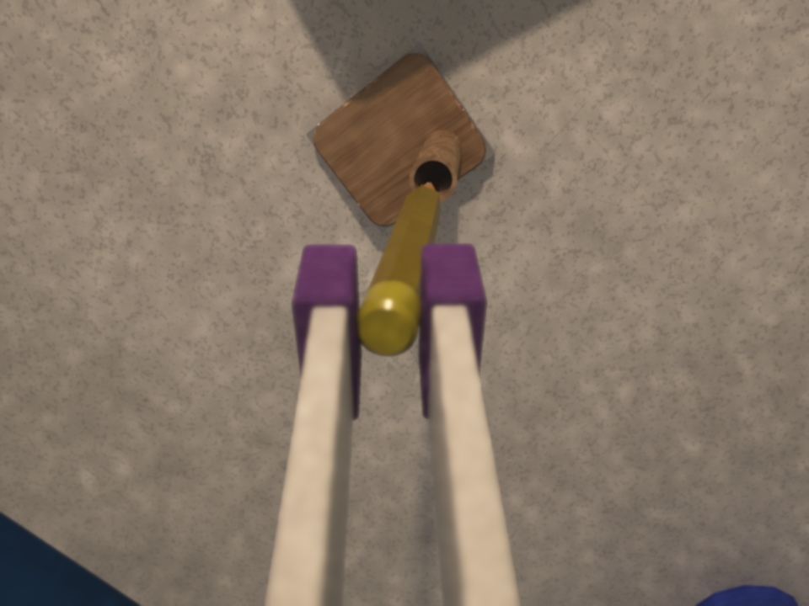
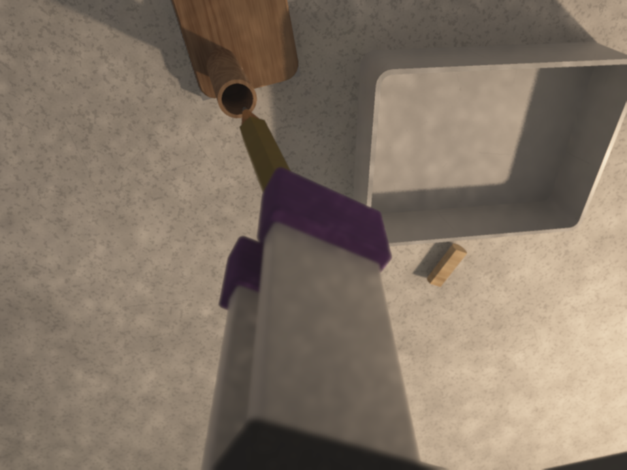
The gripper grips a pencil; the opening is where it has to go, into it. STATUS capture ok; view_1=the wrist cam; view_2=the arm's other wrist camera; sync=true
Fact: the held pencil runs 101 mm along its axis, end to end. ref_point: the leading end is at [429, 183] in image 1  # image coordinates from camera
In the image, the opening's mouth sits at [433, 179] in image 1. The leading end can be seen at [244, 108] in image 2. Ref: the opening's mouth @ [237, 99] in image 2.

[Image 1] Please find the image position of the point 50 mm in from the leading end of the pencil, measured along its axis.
[414, 233]
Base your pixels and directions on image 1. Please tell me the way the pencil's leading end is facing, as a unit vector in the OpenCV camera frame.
[0.11, -0.42, 0.90]
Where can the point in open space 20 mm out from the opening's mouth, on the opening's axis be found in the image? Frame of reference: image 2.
[245, 116]
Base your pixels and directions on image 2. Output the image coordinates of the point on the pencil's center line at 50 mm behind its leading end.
[268, 164]
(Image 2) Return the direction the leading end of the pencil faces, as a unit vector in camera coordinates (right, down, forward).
[-0.26, -0.55, 0.79]
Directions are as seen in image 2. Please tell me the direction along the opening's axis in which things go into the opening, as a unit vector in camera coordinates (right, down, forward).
[-0.27, -0.54, 0.80]
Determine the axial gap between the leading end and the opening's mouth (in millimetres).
10 mm
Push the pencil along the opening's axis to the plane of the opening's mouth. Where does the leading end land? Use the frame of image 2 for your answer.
[240, 99]
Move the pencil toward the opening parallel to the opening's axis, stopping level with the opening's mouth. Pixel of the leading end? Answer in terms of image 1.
[432, 176]
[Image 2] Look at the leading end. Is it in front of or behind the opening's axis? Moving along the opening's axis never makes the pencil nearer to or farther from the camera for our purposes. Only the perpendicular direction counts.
Behind
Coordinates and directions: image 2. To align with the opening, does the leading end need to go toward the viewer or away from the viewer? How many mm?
Toward, 1 mm
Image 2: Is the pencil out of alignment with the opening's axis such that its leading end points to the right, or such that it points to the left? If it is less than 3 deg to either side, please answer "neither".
neither
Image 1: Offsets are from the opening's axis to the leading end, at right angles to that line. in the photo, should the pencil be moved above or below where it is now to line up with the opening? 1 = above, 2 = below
2
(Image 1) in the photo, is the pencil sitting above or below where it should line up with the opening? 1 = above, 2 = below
1
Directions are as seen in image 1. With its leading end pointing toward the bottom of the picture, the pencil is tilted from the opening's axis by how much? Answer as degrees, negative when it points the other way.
0
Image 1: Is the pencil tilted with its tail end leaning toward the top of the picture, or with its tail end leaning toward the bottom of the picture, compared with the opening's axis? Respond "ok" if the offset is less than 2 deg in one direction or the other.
ok
